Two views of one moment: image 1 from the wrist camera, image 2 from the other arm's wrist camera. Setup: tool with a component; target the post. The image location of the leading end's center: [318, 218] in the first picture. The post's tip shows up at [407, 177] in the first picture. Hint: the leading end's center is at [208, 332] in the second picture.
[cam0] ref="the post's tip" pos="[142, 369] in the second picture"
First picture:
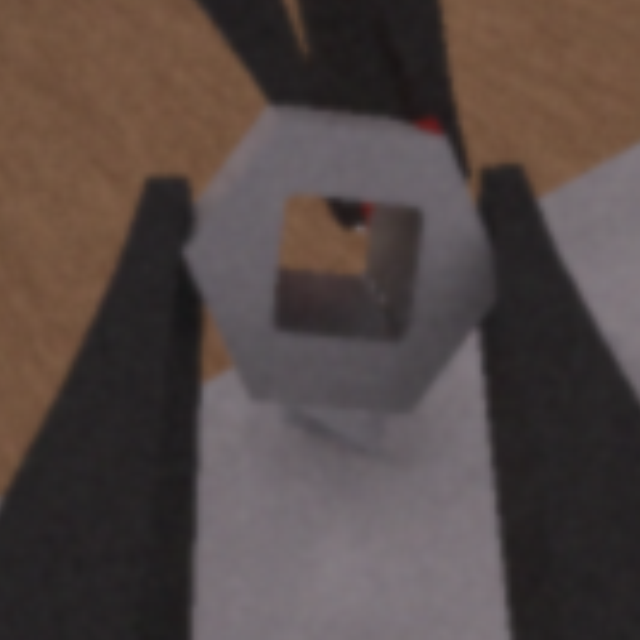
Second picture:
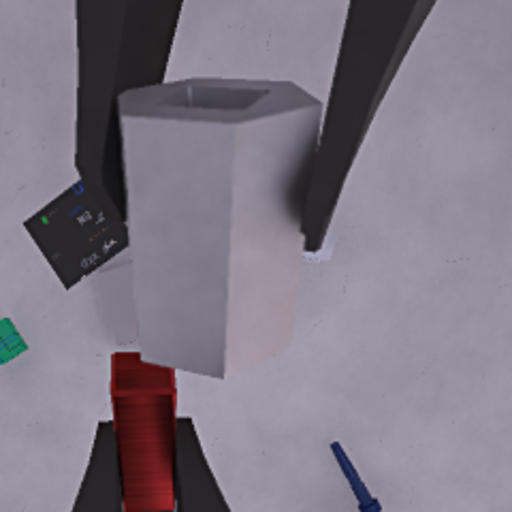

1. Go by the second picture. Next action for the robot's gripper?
Swing the component's tail end 7 deg closer to the camera, pivoting on its leading end. Twist it 27 deg counterclockwise, as seen from its tail end. Move the component 13 mm left and 2 mm closer to the camera. Then guide it straight on.
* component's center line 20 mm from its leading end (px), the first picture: [331, 241]
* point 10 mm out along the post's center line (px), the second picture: [140, 327]
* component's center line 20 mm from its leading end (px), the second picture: [211, 224]
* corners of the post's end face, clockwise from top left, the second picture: [114, 352], [168, 350], [171, 387], [115, 389]
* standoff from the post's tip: 8 mm
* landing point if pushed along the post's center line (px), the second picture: [206, 363]
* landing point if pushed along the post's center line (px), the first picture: [317, 217]
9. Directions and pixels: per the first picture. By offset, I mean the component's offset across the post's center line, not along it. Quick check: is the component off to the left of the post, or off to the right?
It's off to the left.
